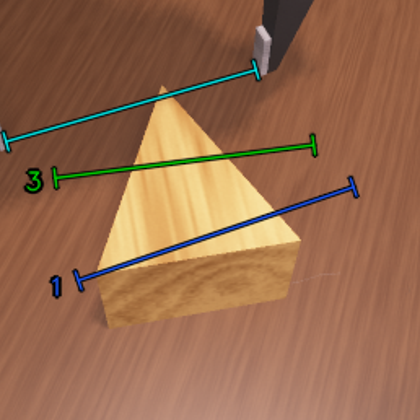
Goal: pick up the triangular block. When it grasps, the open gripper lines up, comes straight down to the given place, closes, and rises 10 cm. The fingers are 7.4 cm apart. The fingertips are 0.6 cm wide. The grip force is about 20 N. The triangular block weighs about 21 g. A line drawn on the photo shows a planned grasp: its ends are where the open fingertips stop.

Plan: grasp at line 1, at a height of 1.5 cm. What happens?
It's held firmly, and lifts cleanly.
